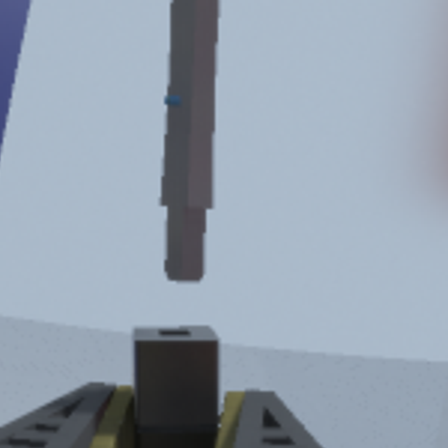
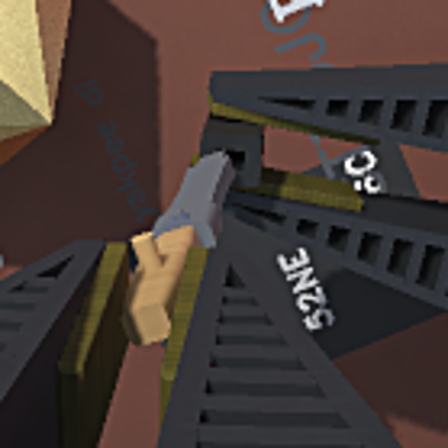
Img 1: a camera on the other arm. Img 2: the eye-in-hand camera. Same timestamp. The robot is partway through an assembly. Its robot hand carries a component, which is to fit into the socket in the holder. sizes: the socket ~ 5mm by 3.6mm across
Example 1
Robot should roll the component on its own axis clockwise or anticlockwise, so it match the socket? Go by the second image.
clockwise

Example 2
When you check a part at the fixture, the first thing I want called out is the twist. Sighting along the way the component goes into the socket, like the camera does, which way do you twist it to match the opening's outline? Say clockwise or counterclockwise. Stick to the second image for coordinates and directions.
clockwise

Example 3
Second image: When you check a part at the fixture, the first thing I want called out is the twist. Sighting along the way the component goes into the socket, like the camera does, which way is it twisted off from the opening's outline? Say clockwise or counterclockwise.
counterclockwise

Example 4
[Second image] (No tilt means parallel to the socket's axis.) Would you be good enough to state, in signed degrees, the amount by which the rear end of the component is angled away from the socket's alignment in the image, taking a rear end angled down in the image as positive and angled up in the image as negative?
-2°

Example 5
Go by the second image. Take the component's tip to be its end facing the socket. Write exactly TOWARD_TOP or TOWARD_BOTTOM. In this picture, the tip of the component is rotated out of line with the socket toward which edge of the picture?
TOWARD_BOTTOM

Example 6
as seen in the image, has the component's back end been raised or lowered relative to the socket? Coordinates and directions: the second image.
it's been raised.

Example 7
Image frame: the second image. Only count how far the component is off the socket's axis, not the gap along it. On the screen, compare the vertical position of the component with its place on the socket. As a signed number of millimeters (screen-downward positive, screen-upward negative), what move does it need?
+1.4 mm

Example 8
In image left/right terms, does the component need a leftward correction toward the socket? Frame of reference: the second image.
No

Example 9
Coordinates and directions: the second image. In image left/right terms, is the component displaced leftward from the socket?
Yes
